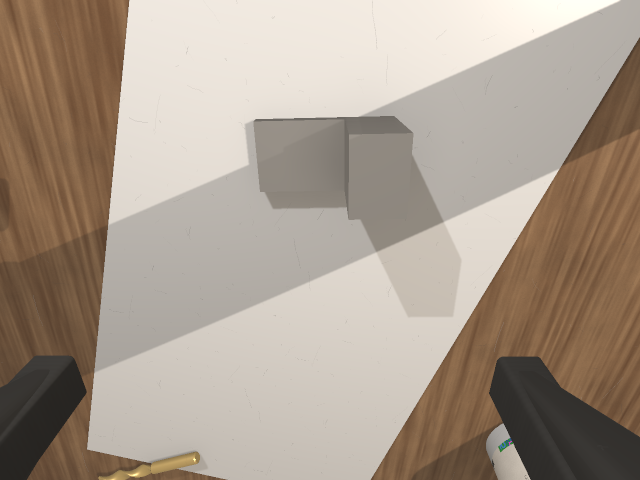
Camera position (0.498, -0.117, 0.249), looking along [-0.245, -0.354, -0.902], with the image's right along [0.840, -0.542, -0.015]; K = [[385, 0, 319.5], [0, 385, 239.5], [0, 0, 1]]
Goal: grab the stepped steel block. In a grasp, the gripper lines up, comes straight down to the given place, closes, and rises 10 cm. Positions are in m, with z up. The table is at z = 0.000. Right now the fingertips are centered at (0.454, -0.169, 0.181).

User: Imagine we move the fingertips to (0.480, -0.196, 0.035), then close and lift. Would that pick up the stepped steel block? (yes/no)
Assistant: yes

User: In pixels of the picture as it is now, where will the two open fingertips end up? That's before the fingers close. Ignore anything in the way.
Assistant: (290, 200) and (454, 199)

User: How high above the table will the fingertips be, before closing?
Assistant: 0.035 m
